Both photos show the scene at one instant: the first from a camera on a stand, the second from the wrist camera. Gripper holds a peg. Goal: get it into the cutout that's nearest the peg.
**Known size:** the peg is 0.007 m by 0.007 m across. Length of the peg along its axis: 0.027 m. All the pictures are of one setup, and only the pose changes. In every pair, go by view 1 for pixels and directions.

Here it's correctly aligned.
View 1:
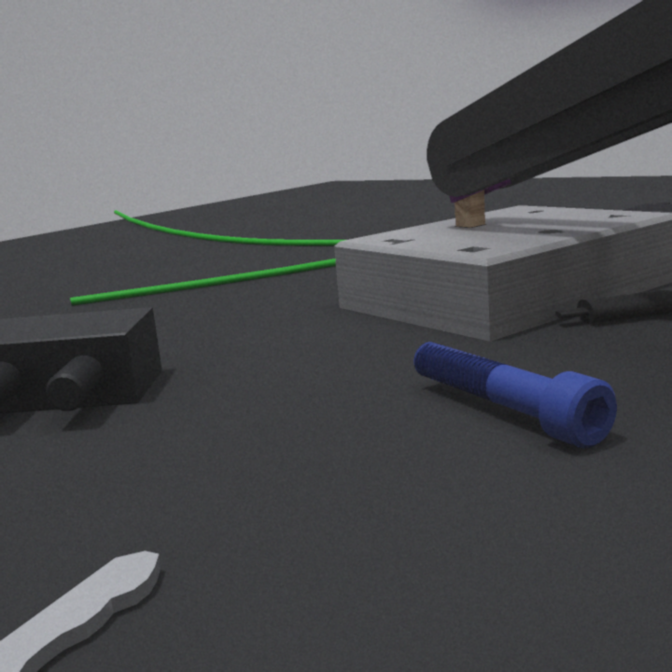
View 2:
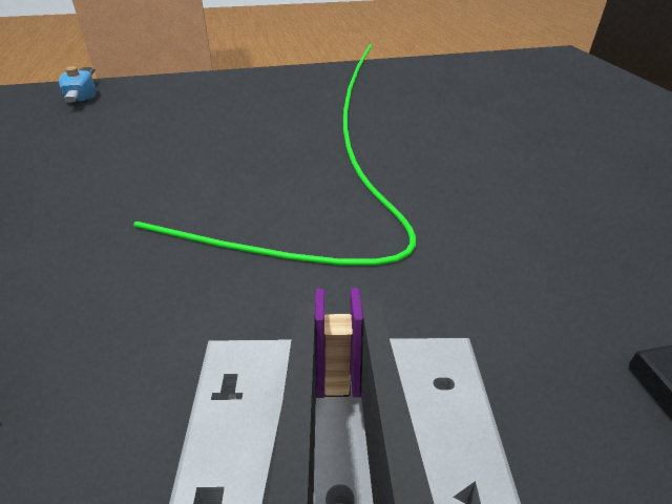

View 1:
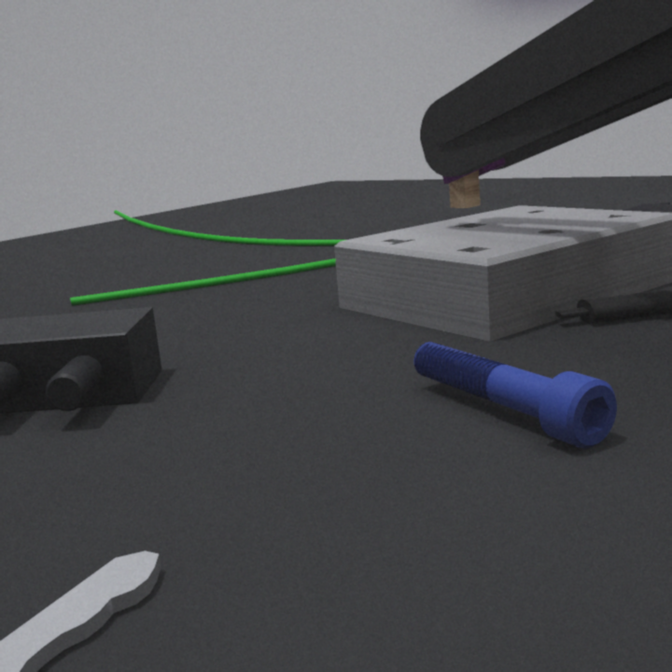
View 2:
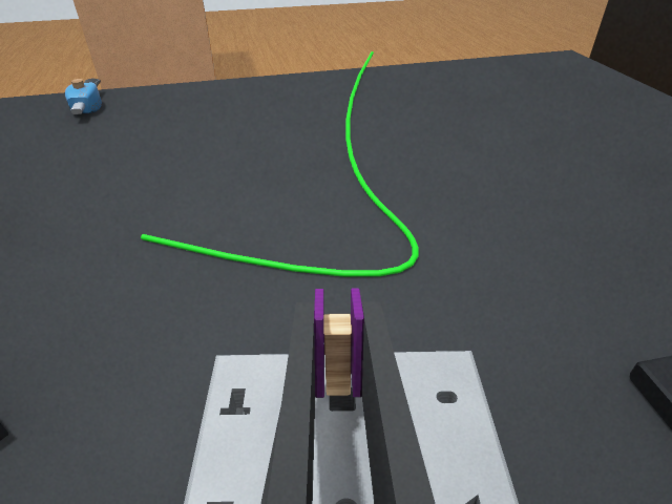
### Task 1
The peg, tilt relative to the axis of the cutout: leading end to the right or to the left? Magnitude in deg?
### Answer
right, 1°

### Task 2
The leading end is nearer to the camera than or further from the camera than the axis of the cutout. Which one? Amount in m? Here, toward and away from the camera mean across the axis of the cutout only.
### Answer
0.000 m

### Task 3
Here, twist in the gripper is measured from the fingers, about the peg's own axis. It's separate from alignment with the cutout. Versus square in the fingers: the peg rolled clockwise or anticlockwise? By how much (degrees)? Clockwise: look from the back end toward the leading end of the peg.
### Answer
0°

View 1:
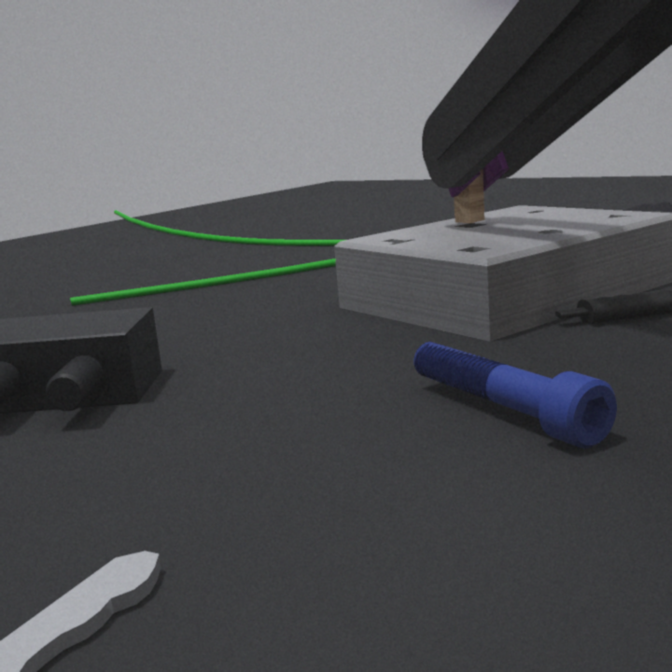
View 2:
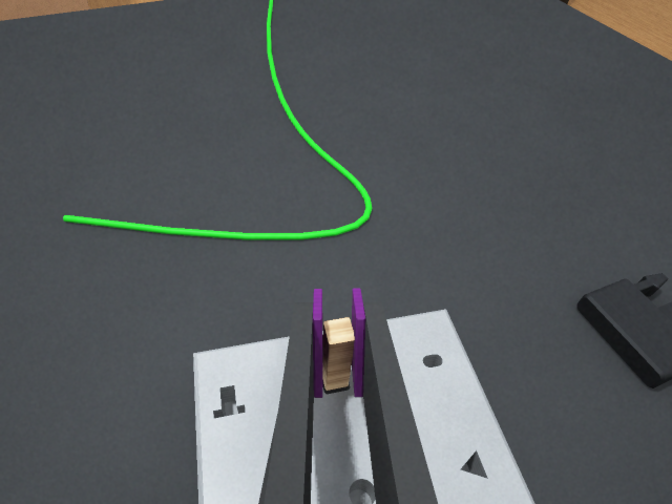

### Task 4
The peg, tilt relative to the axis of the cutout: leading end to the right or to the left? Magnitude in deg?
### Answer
0°

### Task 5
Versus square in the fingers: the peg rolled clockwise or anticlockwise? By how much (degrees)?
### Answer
anticlockwise, 12°

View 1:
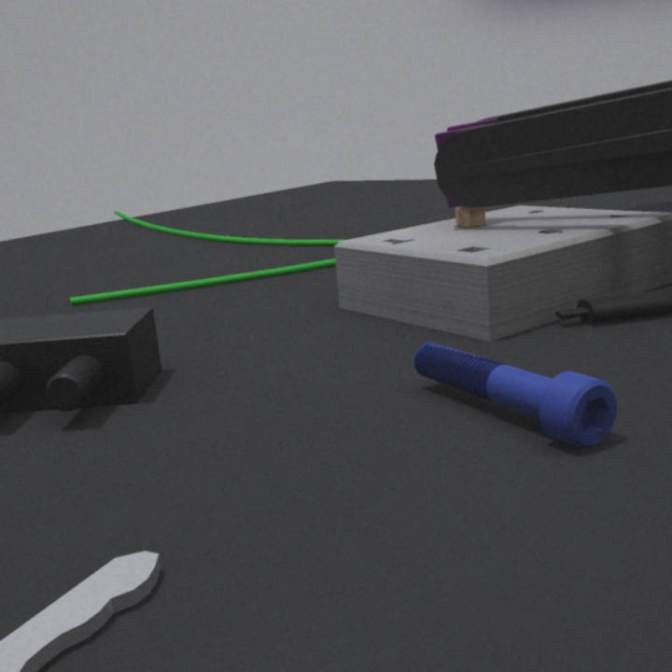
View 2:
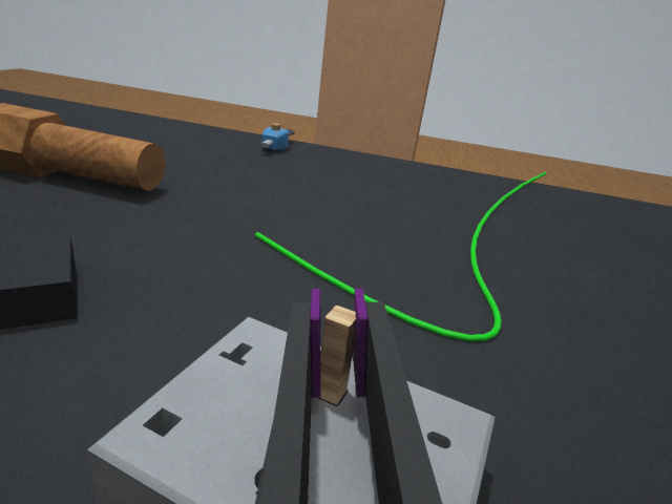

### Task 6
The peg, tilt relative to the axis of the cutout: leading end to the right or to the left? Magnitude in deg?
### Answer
0°

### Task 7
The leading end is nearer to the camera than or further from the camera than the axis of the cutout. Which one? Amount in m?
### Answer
0.000 m

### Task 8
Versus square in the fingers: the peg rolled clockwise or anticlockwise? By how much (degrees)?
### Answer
clockwise, 27°
